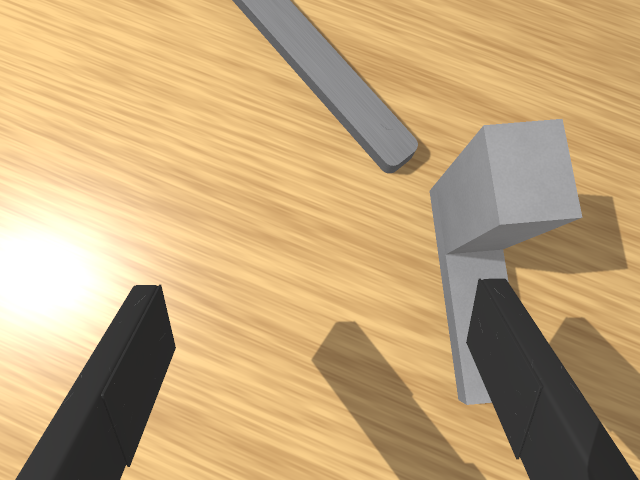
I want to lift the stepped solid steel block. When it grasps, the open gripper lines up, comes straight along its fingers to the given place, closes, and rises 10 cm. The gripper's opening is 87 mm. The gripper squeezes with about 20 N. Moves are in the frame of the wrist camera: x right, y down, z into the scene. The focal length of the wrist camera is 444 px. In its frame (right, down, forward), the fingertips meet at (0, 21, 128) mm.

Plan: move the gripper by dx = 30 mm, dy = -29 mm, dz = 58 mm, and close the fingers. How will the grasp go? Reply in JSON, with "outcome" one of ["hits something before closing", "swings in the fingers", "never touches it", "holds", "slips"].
{"outcome": "hits something before closing"}

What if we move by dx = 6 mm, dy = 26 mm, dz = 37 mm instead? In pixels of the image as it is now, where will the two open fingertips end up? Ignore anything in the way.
(217, 370) and (452, 365)

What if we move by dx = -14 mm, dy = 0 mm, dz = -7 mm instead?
(110, 321) and (429, 315)
